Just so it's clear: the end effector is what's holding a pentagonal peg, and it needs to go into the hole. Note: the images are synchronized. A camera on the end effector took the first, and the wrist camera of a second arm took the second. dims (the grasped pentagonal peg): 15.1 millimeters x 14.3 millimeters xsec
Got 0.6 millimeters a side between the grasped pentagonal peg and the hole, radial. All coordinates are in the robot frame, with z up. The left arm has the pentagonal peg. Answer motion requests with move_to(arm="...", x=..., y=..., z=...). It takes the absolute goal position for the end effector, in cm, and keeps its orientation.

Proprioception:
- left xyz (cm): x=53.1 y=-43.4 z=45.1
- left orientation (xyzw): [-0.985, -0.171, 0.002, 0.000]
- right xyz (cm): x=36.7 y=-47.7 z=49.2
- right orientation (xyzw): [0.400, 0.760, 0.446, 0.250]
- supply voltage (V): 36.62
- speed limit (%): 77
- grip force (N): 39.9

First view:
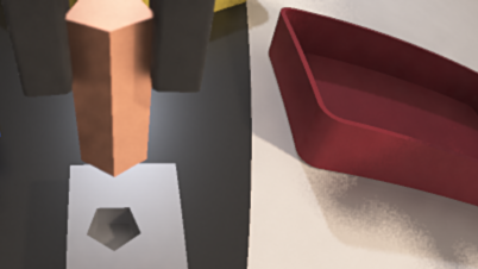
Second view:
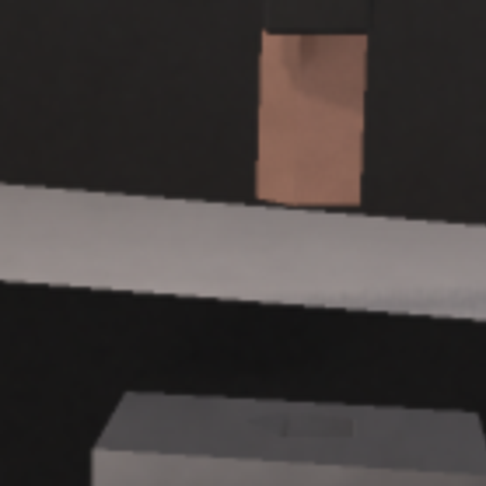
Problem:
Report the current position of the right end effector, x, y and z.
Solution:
x=36.7 y=-47.7 z=49.2
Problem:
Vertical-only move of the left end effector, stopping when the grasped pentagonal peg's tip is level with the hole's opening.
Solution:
move_to(arm="left", x=53.1, y=-43.4, z=41.8)
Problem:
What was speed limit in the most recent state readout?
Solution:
77%
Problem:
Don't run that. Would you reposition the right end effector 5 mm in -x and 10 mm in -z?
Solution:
move_to(arm="right", x=36.2, y=-47.7, z=48.2)
